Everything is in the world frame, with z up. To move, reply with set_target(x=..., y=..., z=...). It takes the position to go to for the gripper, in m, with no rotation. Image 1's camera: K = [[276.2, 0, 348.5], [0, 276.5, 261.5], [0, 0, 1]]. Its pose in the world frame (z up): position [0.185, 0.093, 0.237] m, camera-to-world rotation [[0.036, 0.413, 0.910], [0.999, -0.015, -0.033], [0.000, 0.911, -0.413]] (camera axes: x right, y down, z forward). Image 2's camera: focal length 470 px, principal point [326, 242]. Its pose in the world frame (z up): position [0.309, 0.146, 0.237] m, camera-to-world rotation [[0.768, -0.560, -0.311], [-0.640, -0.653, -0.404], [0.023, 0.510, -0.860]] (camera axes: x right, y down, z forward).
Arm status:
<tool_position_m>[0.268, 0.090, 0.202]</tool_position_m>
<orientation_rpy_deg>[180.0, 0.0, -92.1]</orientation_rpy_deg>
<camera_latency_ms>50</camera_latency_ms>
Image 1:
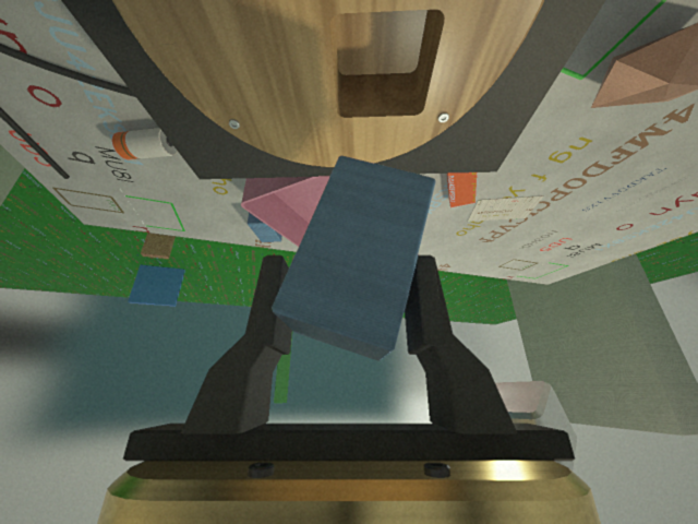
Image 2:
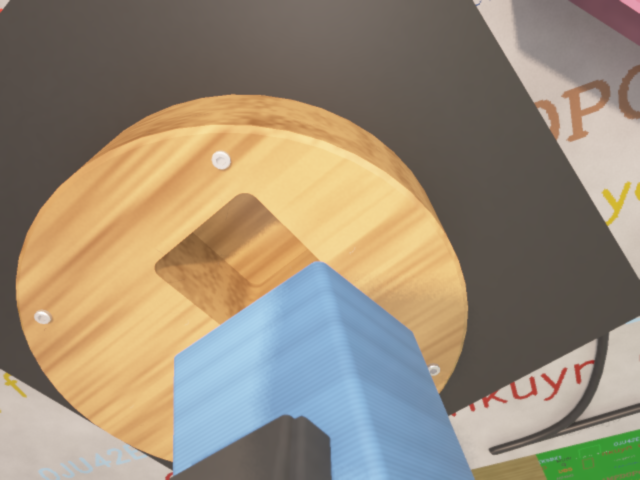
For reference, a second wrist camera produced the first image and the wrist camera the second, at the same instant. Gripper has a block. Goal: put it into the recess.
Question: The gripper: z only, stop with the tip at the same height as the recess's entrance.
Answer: set_target(x=0.268, y=0.090, z=0.162)
